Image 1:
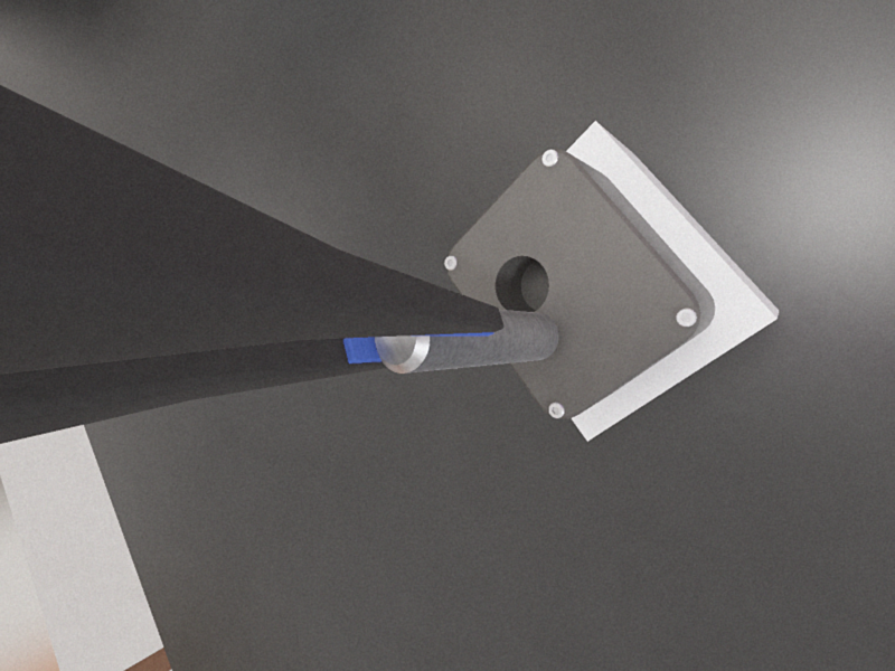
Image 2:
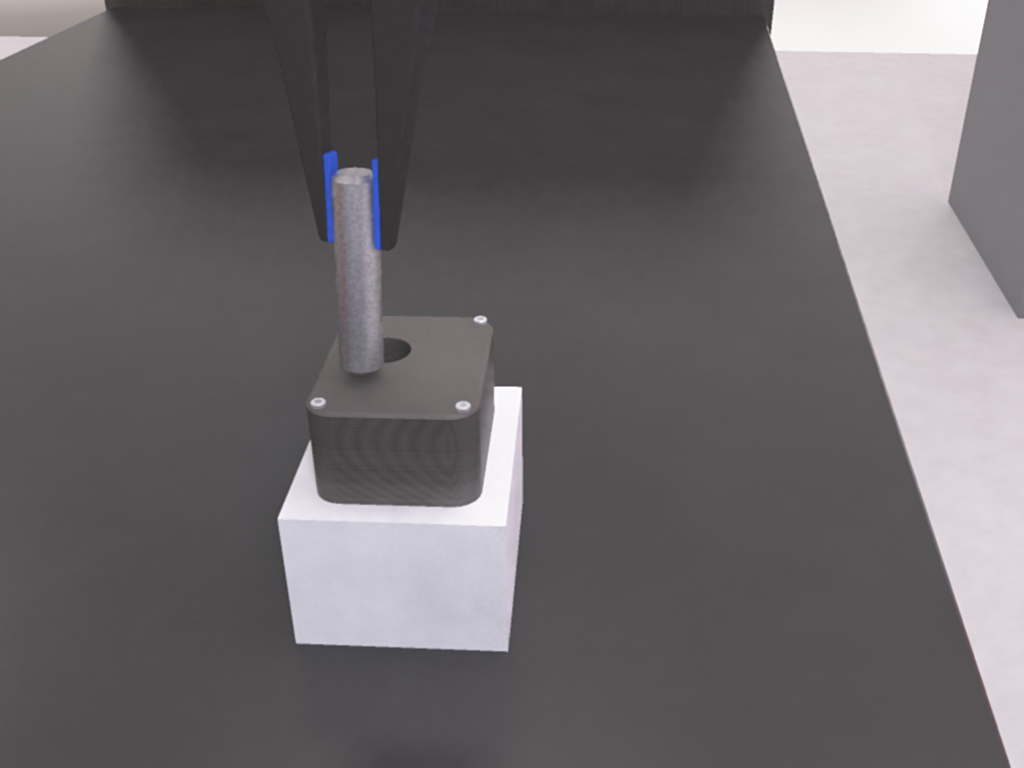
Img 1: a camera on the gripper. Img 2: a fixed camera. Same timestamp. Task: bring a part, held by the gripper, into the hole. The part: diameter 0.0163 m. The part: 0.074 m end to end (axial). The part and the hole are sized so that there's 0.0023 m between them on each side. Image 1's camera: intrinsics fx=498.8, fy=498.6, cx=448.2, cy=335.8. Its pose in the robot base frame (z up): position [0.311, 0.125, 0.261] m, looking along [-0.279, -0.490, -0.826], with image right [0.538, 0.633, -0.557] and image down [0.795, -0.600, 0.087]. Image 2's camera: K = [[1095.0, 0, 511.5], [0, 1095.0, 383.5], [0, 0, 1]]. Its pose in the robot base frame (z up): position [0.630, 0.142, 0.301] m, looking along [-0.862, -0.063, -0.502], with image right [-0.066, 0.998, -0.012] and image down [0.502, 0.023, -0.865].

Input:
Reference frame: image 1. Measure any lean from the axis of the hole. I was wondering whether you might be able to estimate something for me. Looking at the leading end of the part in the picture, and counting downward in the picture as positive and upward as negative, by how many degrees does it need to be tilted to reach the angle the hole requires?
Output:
-5°

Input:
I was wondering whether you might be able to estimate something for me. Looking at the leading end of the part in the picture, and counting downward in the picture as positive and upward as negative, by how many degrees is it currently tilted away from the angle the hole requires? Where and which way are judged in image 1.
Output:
+5°

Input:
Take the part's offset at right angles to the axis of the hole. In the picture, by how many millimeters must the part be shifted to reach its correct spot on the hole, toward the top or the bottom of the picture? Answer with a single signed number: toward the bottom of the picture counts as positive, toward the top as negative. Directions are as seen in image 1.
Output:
-18.3 mm

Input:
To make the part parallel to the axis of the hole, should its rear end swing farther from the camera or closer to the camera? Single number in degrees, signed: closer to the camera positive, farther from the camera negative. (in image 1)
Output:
1

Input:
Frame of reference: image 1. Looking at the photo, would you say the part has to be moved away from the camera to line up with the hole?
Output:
Yes

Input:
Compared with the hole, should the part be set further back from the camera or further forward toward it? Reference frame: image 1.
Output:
Further back

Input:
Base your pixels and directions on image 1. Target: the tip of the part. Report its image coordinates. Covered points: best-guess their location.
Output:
(538, 336)

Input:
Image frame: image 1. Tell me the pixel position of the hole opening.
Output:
(521, 285)

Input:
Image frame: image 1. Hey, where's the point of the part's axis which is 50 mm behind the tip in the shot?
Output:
(456, 337)

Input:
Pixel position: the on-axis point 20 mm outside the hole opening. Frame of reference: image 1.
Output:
(493, 285)

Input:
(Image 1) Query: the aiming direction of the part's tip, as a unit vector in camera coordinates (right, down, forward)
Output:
[0.58, 0.00, 0.82]

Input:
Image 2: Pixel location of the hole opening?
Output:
(384, 350)

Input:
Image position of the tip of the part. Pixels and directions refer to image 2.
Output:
(362, 368)

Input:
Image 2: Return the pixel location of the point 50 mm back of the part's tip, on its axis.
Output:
(357, 239)

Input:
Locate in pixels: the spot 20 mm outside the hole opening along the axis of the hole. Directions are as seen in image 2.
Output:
(380, 303)

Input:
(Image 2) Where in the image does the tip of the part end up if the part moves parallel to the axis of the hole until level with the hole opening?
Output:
(362, 373)

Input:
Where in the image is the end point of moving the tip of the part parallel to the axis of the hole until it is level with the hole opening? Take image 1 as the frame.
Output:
(541, 336)

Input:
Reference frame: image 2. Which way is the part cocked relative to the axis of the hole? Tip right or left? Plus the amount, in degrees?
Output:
left, 3°

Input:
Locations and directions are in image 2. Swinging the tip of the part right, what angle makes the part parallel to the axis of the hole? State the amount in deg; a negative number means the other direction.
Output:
3

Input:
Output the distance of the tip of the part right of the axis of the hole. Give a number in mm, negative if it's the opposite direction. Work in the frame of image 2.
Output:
-9.0

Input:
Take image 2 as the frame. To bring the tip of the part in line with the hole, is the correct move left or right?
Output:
right
